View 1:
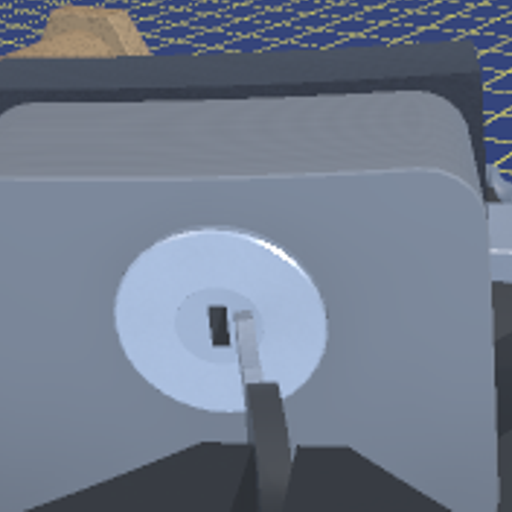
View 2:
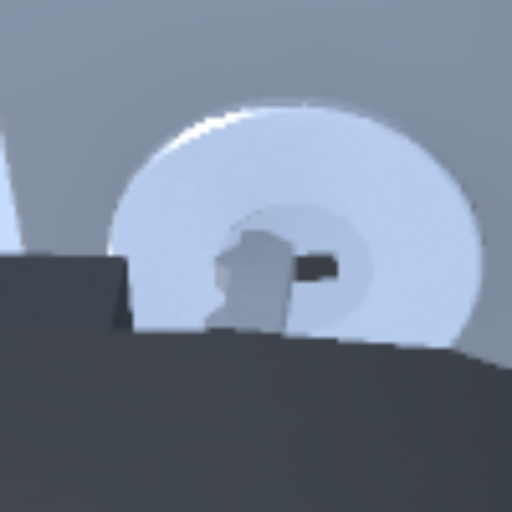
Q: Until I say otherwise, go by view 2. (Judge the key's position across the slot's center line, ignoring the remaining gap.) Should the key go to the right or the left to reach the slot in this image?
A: The right
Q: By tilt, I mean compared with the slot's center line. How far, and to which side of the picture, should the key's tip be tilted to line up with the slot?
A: 2° to the left
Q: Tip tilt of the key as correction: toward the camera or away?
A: As correction, the tip should be tilted 10° toward the camera.
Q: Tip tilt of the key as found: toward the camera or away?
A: As found, the tip is tilted 10° away from the camera.
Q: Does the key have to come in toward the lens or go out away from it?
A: out
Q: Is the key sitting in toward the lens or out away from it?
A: in
